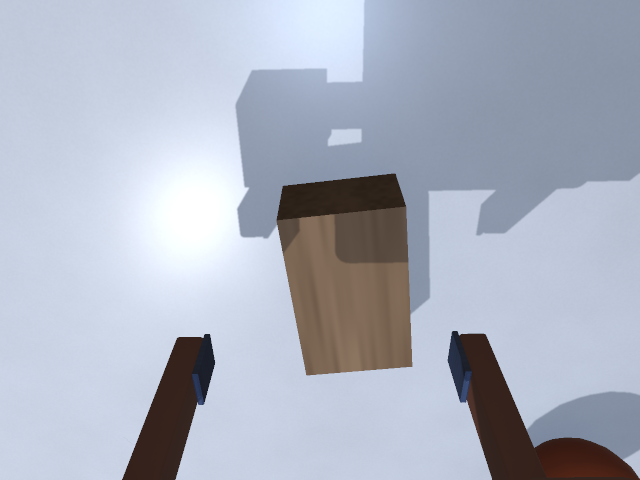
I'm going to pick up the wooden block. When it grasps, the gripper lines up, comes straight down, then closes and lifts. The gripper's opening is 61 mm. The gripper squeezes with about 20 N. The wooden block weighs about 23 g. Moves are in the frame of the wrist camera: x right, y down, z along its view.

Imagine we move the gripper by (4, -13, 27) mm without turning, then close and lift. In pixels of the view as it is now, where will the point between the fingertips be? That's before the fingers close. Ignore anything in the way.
(342, 284)

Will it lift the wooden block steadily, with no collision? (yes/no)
yes

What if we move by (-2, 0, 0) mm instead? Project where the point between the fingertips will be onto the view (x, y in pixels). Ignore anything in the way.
(322, 347)

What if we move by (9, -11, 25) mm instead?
(357, 292)
